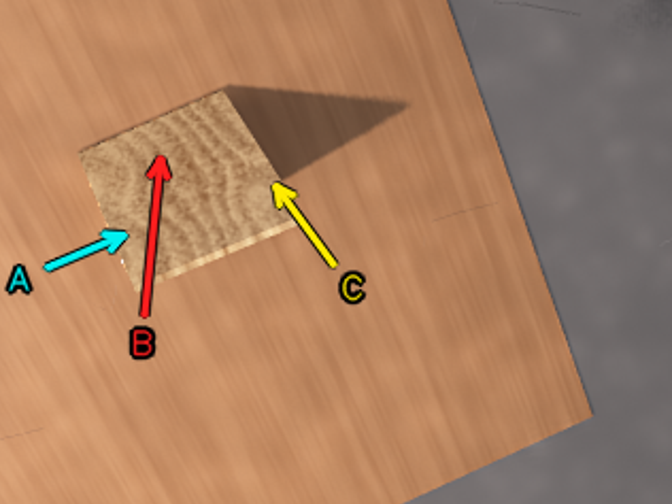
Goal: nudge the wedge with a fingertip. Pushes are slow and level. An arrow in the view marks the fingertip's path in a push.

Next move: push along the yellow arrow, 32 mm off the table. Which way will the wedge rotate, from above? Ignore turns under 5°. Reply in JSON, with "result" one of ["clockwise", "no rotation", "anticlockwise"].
{"result": "anticlockwise"}
